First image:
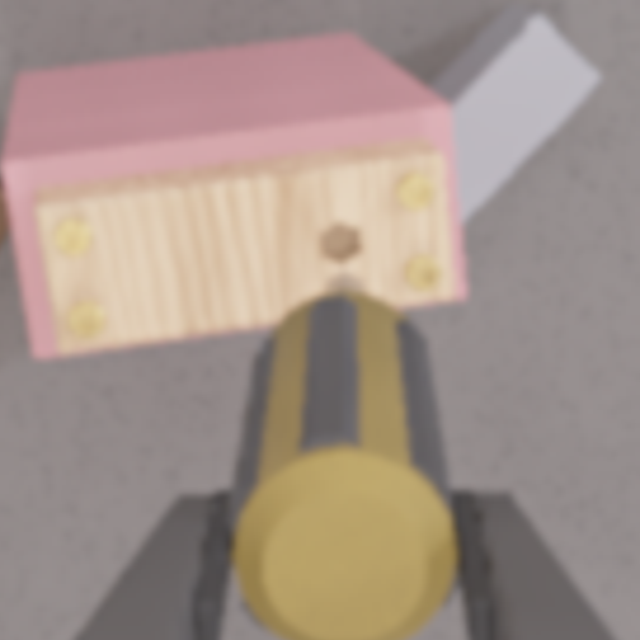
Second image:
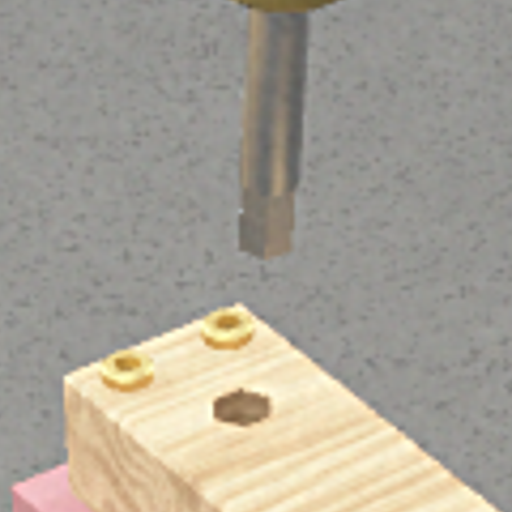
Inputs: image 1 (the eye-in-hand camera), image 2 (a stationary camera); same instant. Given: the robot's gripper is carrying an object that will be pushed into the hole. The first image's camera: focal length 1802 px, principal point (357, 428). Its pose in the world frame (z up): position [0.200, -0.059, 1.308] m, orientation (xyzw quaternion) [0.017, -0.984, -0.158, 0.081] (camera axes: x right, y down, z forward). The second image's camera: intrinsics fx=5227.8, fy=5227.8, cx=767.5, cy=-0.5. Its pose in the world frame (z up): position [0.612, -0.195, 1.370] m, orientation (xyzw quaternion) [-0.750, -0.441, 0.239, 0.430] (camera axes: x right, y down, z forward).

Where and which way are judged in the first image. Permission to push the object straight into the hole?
No. Tilt the object's tail end 8° right, pivoting on its tip. Twist it 6° counterclockwise, as seen from its tail end. Shift the object 2.9 mm right and 2.2 mm up in the image. Then push it straight in.
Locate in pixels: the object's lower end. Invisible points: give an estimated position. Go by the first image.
(344, 291)
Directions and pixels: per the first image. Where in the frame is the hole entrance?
(340, 243)
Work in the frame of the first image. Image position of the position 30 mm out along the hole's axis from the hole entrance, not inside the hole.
(369, 286)
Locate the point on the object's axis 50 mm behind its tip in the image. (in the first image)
(344, 386)
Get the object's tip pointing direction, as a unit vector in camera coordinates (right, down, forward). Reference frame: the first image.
[-0.01, -0.32, 0.95]
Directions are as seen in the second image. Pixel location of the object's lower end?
(265, 242)
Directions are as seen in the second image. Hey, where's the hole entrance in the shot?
(242, 407)
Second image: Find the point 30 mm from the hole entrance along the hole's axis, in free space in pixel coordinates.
(234, 192)
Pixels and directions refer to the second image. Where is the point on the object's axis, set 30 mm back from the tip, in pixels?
(276, 37)
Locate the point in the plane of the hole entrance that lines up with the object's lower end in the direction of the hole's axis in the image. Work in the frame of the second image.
(271, 414)
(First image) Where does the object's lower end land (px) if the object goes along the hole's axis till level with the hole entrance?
(323, 256)
